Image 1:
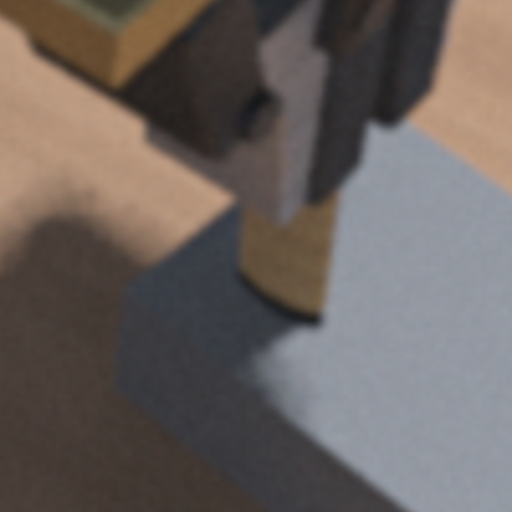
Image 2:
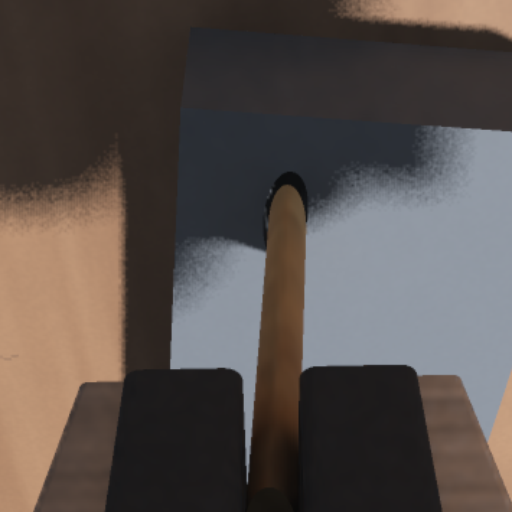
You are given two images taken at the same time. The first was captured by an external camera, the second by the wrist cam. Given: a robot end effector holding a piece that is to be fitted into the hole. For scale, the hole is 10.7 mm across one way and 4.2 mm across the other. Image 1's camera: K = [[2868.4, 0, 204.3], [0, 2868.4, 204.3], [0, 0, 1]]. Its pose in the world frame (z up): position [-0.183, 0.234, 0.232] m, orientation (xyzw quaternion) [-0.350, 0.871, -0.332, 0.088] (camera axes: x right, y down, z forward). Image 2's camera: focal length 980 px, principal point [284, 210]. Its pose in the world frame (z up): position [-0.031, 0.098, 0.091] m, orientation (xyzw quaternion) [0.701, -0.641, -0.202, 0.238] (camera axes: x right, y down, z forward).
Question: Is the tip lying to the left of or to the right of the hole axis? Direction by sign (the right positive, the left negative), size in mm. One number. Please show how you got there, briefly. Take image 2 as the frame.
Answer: Tip at [287, 228], hole at [285, 217]
Gap along the axis ≈ 1.8 mm
Pushed straight in, it lands at [286, 217]
Its miss has a component of 1.5 px to the right
Scale that way ≈ 10.53 px/mm
Offset = 1.5 / 10.53 = 0.1 mm
Answer: +0.1
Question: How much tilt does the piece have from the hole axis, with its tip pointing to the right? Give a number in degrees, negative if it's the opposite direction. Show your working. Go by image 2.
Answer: Tip at [287, 228]
30 mm back along its center line: [273, 492]
If it were straight, that would be at [298, 493]
The difference has a component of 25.1 px to the left
At about 14.55 px/mm, that's 25.1 / 14.55 = 1.7 mm
Its rear end leans asin(1.7 / 30) = 3° that way, so its tip points to the right
Answer: +3
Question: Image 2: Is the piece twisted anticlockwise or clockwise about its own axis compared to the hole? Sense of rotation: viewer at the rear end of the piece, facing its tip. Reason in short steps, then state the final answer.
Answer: Across its tip, its midline runs from [268, 228] to [306, 229]
Matched to the hole, that would run from [268, 226] to [305, 230]
So it's rolled about 6° anticlockwise
Answer: anticlockwise
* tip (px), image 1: [282, 282]
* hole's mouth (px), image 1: [280, 295]
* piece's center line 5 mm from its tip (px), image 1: [286, 251]
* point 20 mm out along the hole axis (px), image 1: [302, 160]
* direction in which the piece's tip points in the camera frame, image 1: [-0.04, 0.61, 0.79]
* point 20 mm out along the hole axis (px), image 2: [291, 370]
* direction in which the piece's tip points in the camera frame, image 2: [0.04, -0.59, 0.81]
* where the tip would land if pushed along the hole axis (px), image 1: [280, 294]
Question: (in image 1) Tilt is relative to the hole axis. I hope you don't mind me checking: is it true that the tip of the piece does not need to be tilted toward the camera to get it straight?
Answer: No
